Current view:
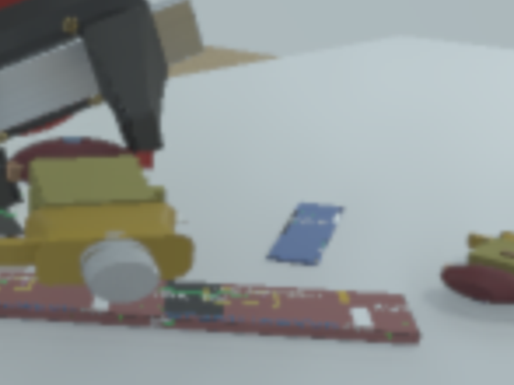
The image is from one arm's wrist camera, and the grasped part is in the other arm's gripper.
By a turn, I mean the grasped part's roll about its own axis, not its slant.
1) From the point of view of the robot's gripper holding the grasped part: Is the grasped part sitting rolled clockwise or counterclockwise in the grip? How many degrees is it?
20° counterclockwise
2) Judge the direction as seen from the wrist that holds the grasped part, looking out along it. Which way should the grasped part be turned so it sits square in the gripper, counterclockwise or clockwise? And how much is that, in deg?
20° clockwise
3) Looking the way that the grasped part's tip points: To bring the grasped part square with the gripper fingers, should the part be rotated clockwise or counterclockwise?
Clockwise
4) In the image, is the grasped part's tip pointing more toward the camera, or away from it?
Toward
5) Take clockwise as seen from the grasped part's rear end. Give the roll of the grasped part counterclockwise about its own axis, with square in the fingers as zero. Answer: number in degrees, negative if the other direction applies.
20
